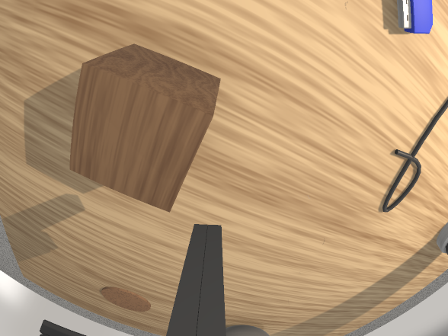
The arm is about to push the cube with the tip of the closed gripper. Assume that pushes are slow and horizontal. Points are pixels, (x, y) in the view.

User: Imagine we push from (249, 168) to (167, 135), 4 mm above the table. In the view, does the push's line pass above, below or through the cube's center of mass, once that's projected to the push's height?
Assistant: Below it

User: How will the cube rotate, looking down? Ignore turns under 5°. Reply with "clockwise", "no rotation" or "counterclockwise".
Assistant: clockwise
